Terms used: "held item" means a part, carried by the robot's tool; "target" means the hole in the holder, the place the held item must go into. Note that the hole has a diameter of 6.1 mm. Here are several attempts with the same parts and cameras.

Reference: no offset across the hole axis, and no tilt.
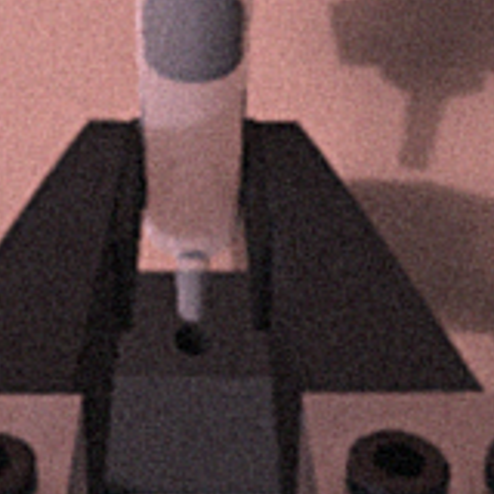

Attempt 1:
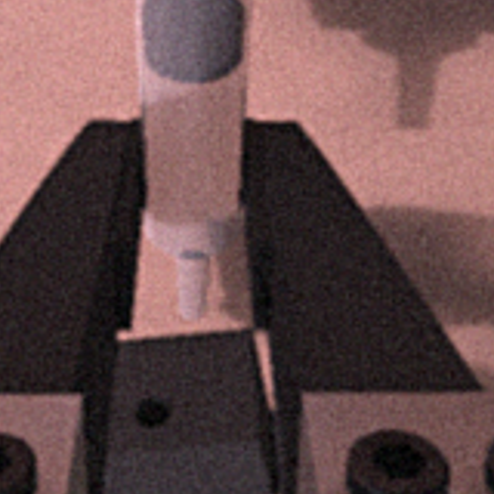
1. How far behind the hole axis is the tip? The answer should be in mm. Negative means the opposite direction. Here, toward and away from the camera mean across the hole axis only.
0.9
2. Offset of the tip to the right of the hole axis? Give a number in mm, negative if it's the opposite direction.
11.3
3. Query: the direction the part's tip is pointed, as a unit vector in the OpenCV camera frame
[-0.02, 0.74, 0.67]

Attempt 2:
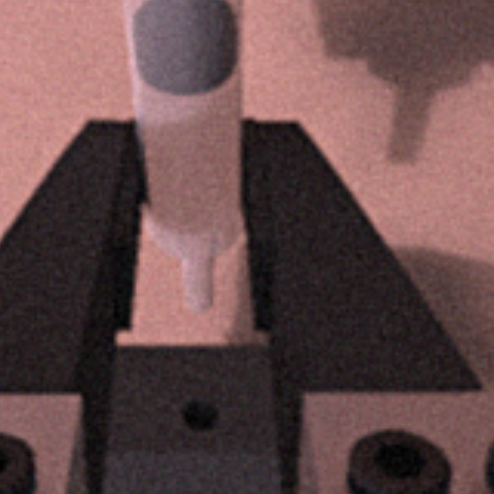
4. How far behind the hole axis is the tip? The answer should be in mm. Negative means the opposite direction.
4.3
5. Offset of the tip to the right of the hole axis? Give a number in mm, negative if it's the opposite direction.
-0.3
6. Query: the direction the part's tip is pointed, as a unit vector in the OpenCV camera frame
[0.02, 0.70, 0.72]

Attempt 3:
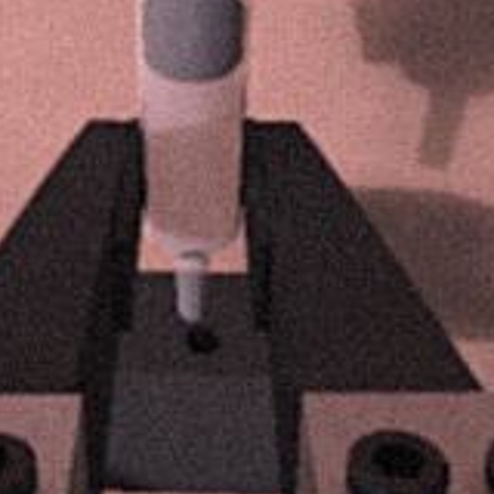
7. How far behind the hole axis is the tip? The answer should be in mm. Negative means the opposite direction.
-2.3
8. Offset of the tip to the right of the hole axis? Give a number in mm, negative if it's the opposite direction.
-1.7
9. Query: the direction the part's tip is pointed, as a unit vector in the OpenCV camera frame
[-0.02, 0.74, 0.67]
